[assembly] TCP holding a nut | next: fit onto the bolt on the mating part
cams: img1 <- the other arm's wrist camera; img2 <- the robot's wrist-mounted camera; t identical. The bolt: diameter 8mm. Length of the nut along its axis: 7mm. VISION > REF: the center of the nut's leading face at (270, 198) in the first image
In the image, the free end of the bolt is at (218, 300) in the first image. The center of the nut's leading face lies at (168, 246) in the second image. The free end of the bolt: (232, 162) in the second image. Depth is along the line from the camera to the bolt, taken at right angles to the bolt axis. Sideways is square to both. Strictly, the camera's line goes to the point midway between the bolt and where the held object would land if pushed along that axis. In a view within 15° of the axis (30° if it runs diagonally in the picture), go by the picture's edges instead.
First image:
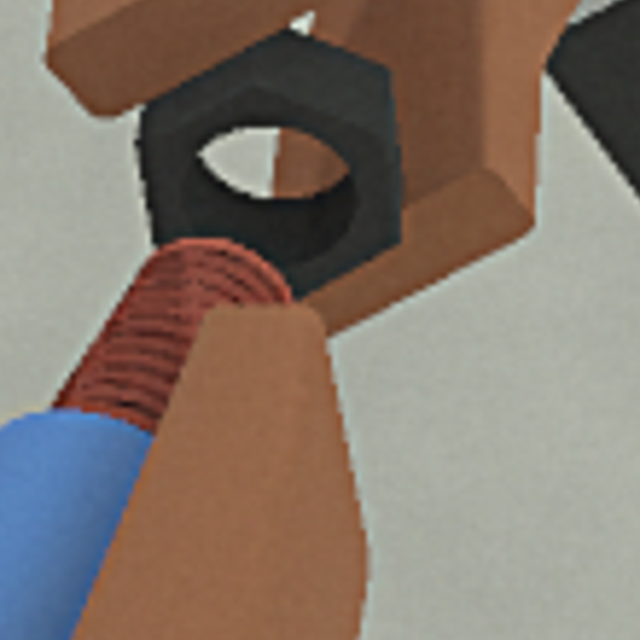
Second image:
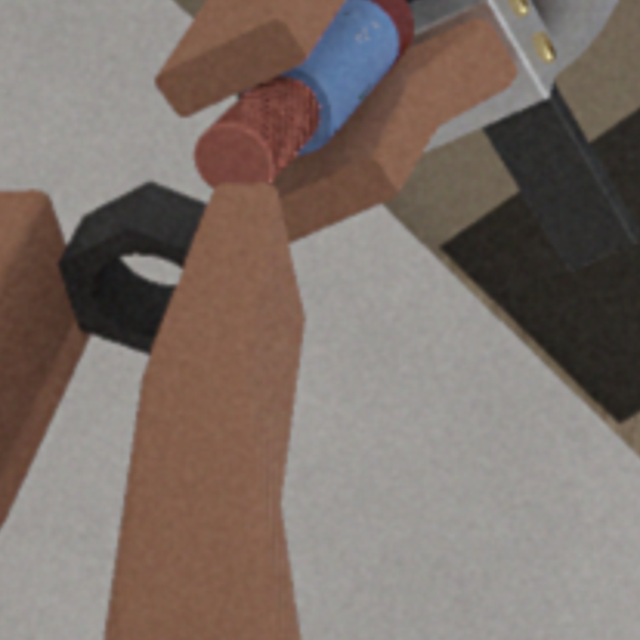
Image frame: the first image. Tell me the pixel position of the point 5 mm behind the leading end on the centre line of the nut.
(276, 148)
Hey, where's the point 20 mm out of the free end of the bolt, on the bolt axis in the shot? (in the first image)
(342, 88)
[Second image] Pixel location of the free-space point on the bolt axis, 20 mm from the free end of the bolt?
(140, 255)
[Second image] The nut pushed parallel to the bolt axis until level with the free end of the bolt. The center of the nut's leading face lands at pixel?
(222, 189)
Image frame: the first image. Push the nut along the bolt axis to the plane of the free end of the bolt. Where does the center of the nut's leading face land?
(187, 338)
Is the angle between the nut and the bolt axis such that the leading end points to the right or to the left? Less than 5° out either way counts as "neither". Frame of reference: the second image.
Left
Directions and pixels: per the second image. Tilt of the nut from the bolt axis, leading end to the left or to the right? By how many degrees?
Left, 14°
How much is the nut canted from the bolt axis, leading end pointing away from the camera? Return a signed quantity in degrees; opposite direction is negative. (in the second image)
-5
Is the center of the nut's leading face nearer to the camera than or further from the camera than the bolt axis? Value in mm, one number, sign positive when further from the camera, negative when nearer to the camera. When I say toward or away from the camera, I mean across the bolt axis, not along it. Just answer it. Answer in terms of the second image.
2.9
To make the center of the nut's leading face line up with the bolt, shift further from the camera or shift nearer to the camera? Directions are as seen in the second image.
Nearer
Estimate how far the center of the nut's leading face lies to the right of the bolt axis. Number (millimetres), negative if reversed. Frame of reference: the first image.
-0.3
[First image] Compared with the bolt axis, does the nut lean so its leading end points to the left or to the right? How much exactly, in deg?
Right, 12°
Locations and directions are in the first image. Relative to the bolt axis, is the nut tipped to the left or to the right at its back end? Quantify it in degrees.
Left, 12°
